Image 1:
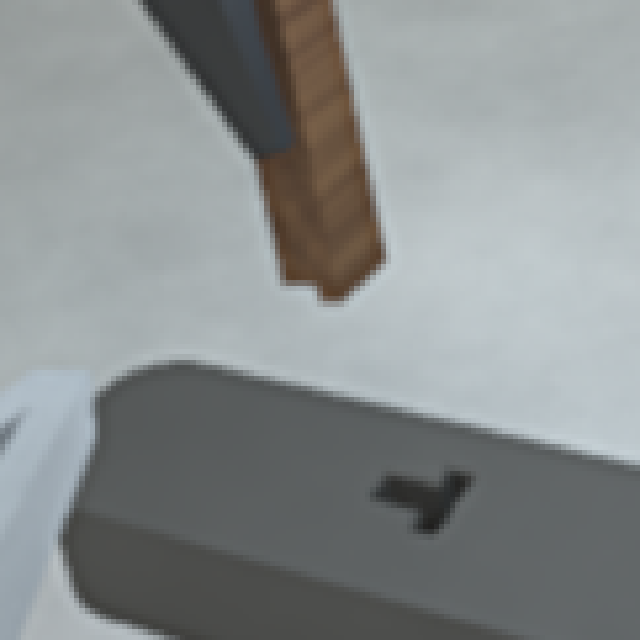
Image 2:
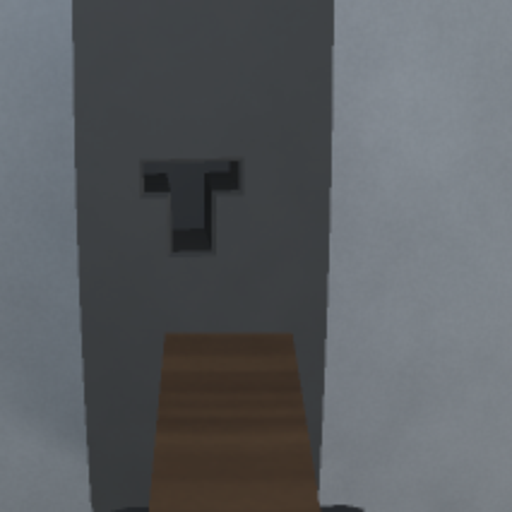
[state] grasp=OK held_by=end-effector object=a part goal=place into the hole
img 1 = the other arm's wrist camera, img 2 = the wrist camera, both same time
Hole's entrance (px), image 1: [416, 492]
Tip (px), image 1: [328, 278]
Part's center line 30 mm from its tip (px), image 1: [284, 80]
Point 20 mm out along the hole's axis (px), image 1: [395, 382]
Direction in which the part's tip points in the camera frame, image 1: [0.18, 0.95, 0.25]
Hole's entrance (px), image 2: [192, 208]
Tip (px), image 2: [227, 384]
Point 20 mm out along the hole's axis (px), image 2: [207, 259]
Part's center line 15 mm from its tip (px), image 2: [230, 477]
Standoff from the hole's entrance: 36.2 mm
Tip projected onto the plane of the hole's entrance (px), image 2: [194, 262]
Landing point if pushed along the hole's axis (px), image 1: [368, 482]
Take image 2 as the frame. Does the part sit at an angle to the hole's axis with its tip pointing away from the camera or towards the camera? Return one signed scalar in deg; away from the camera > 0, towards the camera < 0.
-4
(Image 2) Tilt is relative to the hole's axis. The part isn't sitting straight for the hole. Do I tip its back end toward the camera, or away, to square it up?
Toward
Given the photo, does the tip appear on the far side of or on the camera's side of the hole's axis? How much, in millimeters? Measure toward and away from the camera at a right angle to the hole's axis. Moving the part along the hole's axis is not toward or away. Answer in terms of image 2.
Far side, 7.7 mm
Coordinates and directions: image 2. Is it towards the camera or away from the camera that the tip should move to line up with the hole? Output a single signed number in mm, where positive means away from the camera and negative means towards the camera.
-7.7
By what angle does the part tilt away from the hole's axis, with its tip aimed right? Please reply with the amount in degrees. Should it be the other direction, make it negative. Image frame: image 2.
8
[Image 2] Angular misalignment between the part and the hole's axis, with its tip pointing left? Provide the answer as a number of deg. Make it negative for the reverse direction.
-8
